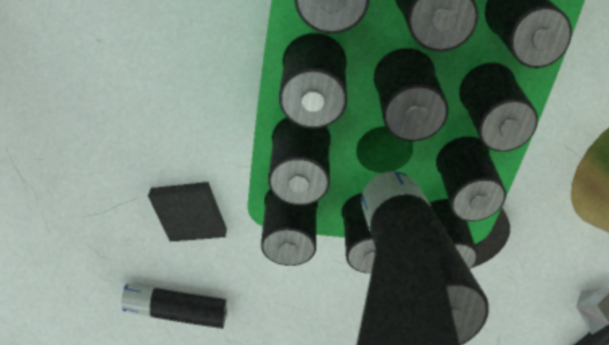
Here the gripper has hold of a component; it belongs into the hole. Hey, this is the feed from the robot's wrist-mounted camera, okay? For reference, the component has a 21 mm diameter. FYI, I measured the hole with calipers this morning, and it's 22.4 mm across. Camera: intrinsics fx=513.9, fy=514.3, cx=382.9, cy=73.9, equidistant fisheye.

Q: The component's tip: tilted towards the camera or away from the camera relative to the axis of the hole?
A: away
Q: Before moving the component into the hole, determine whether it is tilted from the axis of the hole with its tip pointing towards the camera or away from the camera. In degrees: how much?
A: 16° away
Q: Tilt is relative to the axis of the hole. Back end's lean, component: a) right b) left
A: a
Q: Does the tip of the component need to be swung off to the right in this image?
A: Yes.
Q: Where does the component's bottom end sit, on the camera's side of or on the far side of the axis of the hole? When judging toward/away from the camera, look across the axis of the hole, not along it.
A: far side
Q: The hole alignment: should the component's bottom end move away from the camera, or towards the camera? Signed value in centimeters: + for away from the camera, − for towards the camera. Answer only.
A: -0.3
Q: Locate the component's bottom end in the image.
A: (391, 198)
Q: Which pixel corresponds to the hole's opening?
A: (384, 150)
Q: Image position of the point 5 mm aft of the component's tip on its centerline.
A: (393, 204)
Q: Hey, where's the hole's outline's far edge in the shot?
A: (388, 172)
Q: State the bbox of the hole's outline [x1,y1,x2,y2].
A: [355, 125, 413, 173]
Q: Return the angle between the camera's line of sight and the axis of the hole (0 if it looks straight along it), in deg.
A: 36
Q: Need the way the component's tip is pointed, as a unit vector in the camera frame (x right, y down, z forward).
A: [-0.17, -0.18, 0.97]
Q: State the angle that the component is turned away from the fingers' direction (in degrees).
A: 20
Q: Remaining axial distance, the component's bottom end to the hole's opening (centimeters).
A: 2.5 cm
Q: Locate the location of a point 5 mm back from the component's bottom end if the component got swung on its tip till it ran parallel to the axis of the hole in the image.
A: (392, 208)
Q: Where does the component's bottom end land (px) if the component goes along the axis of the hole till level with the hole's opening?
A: (383, 156)
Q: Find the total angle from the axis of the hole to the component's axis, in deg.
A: 17
